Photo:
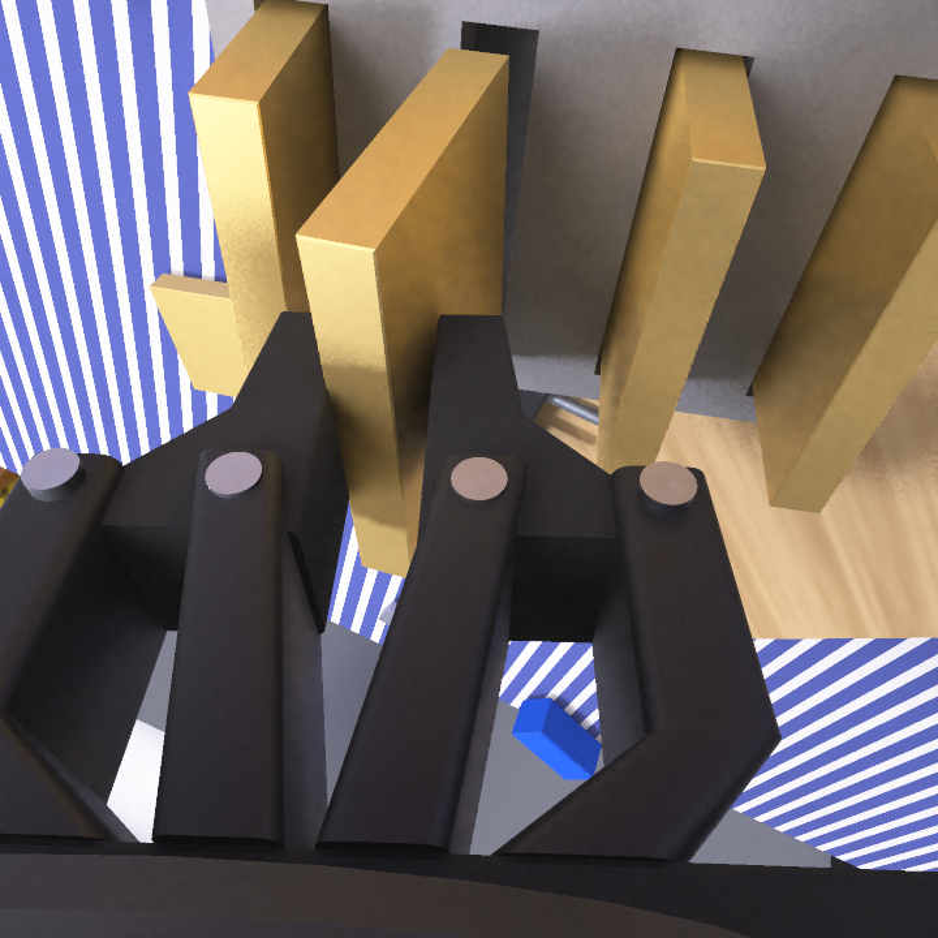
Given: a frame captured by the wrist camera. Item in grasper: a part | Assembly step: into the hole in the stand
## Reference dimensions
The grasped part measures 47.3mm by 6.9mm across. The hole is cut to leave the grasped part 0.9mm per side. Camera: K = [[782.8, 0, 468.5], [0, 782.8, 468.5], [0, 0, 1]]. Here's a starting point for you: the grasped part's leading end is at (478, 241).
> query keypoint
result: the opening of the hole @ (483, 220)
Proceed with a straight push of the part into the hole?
Not yet. Swing the part's rear end 10° right and 2° to the near side, pivoting on its leading end. Turn it 4° clockwise, as seen from its rear end. Then guide it straight in.
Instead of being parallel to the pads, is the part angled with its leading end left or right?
Right
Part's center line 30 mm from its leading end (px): (395, 393)
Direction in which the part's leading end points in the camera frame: [0.31, -0.73, 0.62]
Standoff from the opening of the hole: 5.0 mm
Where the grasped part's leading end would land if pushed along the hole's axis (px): (483, 220)
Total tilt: 10°
